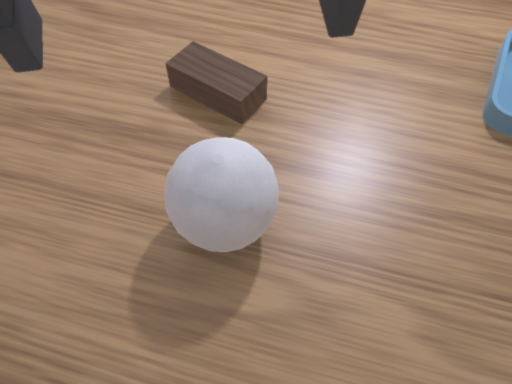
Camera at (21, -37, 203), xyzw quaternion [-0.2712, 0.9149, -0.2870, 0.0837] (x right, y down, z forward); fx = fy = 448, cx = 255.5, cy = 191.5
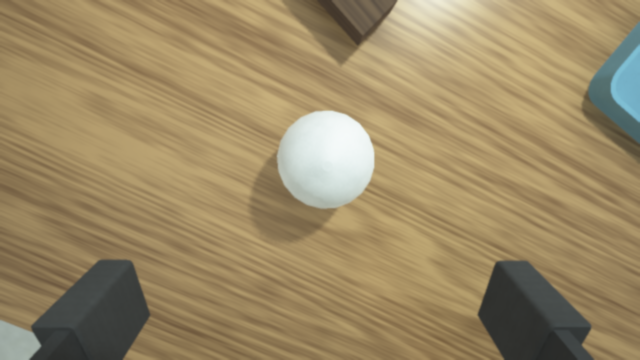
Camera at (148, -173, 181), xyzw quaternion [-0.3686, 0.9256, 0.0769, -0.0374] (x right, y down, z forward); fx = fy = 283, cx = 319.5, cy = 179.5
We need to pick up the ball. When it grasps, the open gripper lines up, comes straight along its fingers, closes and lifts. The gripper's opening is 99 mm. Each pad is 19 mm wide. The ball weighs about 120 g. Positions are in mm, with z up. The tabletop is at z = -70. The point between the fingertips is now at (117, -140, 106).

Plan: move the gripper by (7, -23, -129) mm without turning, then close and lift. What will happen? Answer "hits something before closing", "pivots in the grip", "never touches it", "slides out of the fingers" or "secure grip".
secure grip
